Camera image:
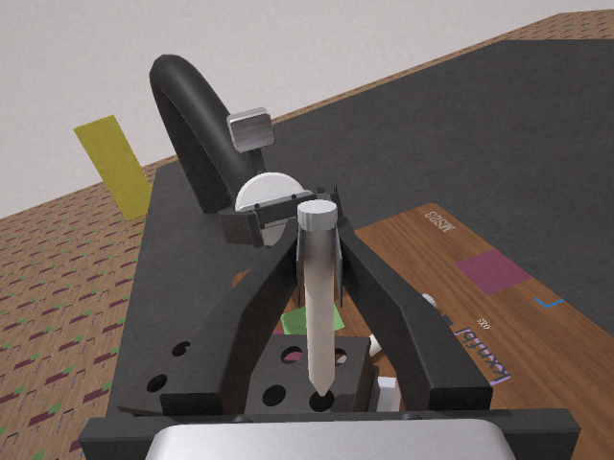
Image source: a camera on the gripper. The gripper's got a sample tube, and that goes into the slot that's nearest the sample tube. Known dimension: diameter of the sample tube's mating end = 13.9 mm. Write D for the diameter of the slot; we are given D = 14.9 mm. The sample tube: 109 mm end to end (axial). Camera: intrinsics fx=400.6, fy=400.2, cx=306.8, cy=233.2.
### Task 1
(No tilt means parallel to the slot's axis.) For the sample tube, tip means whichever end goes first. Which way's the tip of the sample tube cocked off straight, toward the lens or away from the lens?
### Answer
Toward
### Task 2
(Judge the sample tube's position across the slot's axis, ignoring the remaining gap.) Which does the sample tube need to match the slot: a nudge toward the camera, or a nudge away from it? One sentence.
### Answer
It needs a nudge away from the camera.
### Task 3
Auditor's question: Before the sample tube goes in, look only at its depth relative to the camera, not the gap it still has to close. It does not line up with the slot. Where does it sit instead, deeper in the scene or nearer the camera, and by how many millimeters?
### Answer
Nearer the camera, 3.1 mm
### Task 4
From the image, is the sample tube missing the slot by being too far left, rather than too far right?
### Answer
No
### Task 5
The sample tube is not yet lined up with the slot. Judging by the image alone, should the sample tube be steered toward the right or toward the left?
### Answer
Toward the left
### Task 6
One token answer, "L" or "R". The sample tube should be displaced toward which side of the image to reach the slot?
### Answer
L
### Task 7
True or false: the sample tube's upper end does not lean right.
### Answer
false
